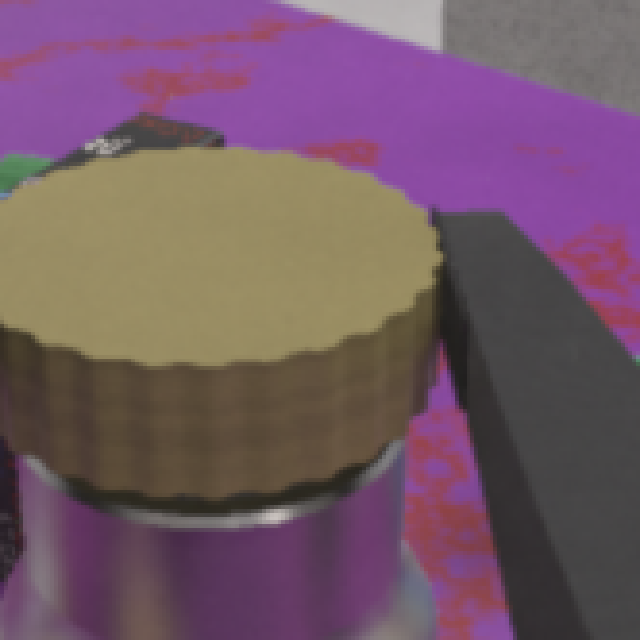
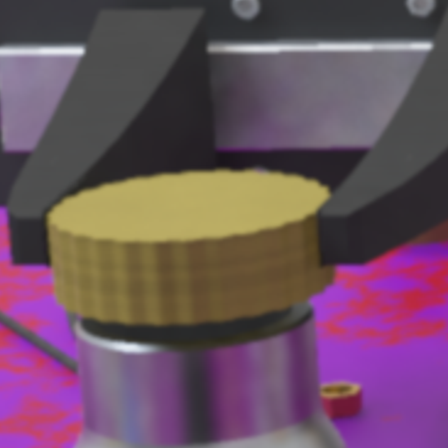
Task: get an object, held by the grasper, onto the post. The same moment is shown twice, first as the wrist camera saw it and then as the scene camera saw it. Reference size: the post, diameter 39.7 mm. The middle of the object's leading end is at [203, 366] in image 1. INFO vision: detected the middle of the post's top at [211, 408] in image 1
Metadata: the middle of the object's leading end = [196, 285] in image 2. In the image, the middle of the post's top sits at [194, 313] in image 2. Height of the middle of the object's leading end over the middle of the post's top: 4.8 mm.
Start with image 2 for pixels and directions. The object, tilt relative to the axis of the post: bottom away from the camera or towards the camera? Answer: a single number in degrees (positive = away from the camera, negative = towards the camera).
0
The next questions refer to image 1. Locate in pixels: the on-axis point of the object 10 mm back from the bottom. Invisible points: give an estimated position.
[201, 277]
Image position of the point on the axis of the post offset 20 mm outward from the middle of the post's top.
[207, 230]
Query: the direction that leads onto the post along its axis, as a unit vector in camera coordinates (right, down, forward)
[0.01, 0.92, 0.39]
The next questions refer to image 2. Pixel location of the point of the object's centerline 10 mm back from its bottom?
[191, 226]
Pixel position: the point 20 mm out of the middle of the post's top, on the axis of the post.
[185, 195]
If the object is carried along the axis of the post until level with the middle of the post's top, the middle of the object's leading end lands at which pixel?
[198, 313]
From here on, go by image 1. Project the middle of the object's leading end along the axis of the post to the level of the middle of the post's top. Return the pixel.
[204, 407]
